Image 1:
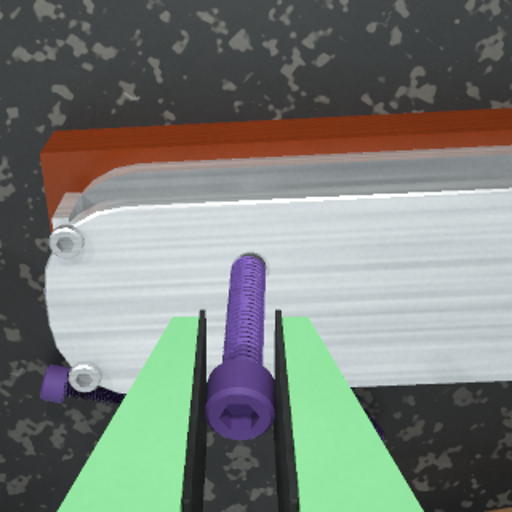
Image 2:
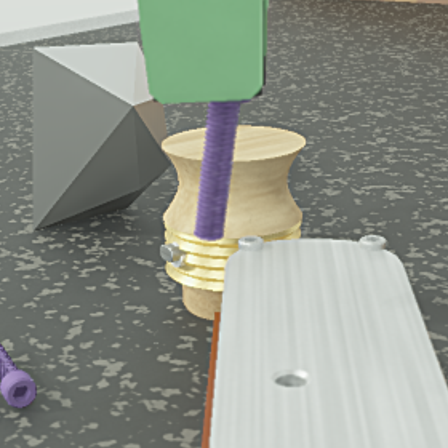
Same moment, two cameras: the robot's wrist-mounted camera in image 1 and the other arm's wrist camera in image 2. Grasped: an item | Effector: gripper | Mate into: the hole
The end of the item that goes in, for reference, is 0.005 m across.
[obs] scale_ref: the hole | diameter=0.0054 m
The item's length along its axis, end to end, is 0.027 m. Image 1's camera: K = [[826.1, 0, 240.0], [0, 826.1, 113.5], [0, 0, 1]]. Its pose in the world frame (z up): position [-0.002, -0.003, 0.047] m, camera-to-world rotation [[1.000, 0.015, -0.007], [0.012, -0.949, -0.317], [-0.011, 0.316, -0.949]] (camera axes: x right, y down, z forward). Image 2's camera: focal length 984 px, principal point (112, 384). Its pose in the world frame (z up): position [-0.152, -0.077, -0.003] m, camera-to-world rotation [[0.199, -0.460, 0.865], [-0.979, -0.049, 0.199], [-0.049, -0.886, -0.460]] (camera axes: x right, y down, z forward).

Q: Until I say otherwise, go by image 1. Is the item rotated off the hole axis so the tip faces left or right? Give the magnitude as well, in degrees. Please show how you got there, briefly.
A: Tip at (248, 269)
20 mm back along its center line: (242, 372)
If it were straight, that would be at (247, 355)
The difference has a component of 5.8 px left
At about 8.59 px/mm, that's 5.8 / 8.59 = 0.7 mm
Its back end leans asin(0.7 / 20) = 2° that way, so its tip points right
Final answer: Right, 2 degrees
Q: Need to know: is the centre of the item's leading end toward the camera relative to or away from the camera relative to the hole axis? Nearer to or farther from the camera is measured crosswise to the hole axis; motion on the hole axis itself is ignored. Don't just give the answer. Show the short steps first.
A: Image 1: tip at (248, 269), hole at (250, 269)
Image 2: tip at (208, 236), hole at (291, 378)
Let g be the gap along the axis, d the offset away from image 1's camera, and s the offset to the right in image 1
s ≈ -0.4 mm
In image 1 it looks 0.1 mm out along the axis: 0.49 g + 0.87 d = 0.1
In image 2 it looks 22.3 mm out along the axis: 0.89 g + 0.46 s = 22.3
Solving: g = 25.3 mm, d = -14.1 mm
Final answer: Toward
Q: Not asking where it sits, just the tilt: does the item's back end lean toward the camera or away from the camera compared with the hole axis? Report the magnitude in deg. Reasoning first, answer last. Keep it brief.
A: Tip at (248, 269)
20 mm back along its center line: (242, 372)
If it were straight, that would be at (247, 355)
The difference has a component of 17.4 px away from the camera
At about 7.33 px/mm, that's 17.4 / 7.33 = 2.4 mm
Its back end leans asin(2.4 / 20) = 7° that way, so its tip points toward the camera
Final answer: Away, 7 degrees
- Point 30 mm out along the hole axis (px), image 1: (250, 376)
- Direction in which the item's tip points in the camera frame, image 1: [0.04, -0.43, 0.90]
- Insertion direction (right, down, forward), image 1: [0.01, -0.32, 0.95]
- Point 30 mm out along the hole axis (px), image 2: (297, 206)
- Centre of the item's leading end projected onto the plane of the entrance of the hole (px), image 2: (209, 376)
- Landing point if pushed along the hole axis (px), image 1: (248, 195)
